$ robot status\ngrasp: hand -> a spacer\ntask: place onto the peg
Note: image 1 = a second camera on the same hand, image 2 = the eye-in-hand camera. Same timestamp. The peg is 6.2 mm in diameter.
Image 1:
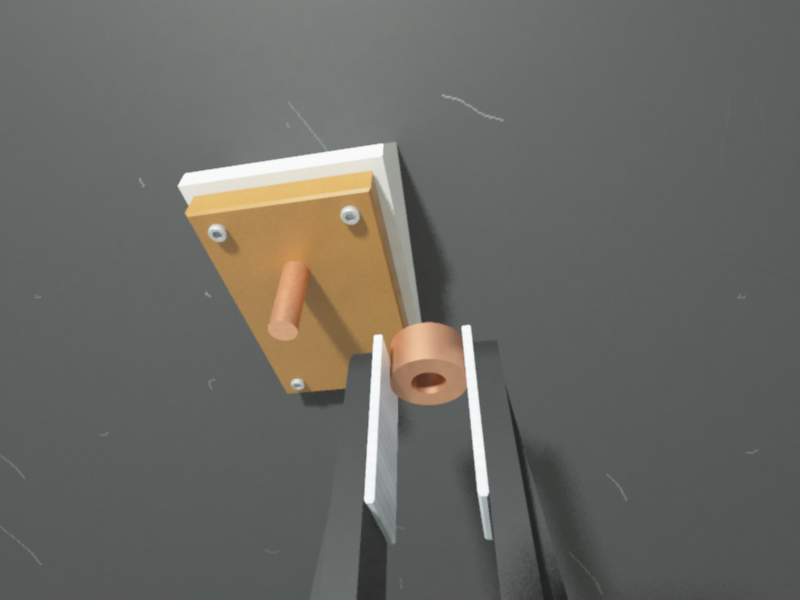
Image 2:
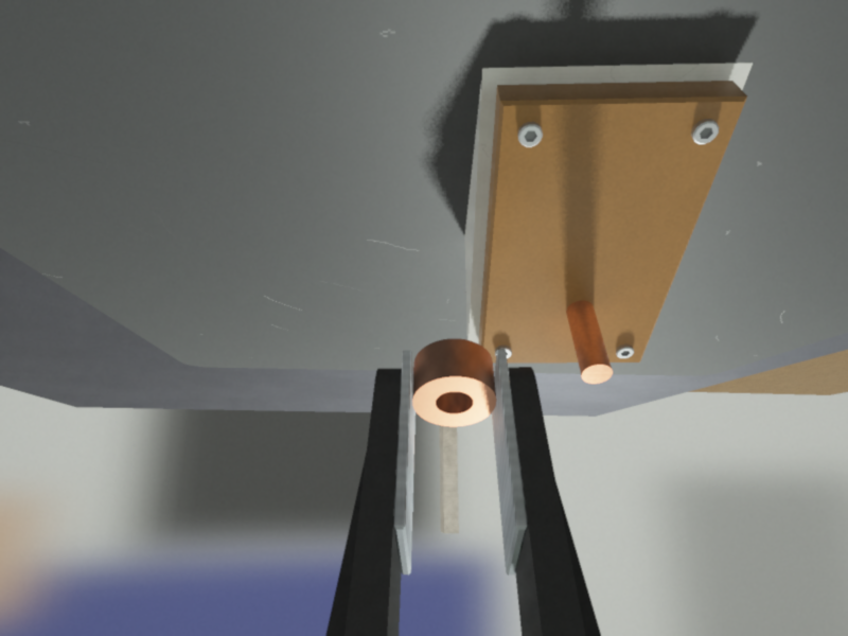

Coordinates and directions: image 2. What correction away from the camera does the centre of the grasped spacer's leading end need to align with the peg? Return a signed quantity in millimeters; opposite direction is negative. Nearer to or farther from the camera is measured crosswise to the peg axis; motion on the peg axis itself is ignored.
12.6
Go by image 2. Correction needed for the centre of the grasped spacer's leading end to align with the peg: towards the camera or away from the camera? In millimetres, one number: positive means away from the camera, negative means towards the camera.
12.6
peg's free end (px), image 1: [282, 330]
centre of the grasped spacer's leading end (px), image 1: [427, 346]
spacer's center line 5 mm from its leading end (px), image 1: [428, 365]
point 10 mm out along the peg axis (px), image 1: [274, 369]
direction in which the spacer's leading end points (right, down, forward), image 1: [0.01, -0.72, 0.70]
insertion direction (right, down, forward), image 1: [0.01, -0.72, 0.70]
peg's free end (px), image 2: [596, 374]
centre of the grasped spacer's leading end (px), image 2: [453, 363]
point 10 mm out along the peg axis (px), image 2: [607, 414]
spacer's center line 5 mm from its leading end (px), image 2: [453, 384]
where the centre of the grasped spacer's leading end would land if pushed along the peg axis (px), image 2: [452, 354]
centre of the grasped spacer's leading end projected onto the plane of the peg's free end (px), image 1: [427, 337]
